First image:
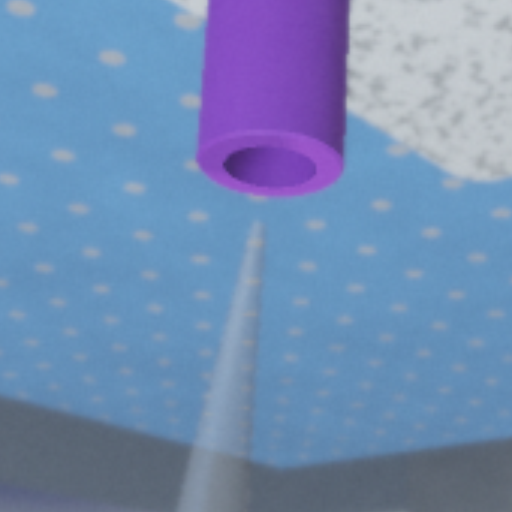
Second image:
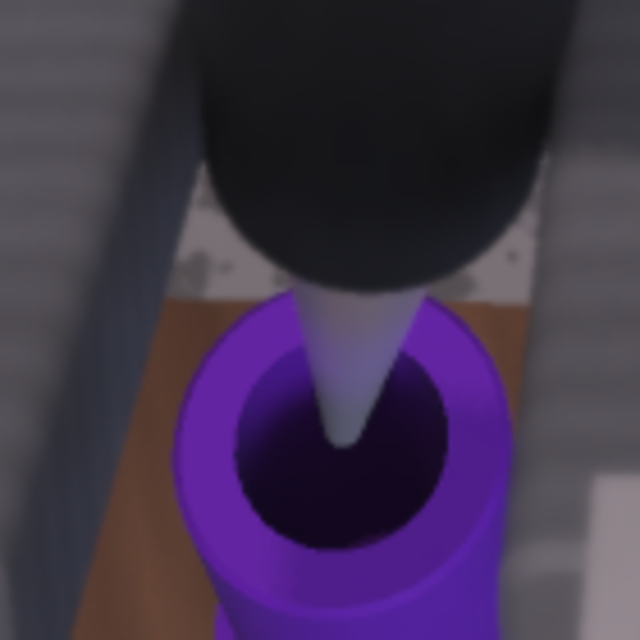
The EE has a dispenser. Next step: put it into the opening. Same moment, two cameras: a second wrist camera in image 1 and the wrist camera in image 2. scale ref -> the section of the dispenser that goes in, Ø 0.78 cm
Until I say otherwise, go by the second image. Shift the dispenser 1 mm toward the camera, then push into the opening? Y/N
No. That move goes the wrong way. Tilt the dispenser's tail end 6° left, pivoting on its tip. Move the dispenser 1 mm away from the camera. Then guide it straight in.
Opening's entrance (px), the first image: (270, 167)
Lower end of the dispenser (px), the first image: (259, 225)
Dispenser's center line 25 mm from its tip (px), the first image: (219, 467)
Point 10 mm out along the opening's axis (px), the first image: (265, 258)
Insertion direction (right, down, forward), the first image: [0.04, -0.96, 0.26]
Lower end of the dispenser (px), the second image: (342, 427)
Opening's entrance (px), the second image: (341, 440)
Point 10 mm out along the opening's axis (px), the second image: (324, 377)
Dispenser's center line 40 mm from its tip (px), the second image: (377, 98)
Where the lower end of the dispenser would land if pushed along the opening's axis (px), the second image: (354, 470)
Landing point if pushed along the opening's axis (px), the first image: (263, 162)
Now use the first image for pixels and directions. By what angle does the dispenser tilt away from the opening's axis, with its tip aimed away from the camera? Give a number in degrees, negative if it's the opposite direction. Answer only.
-1
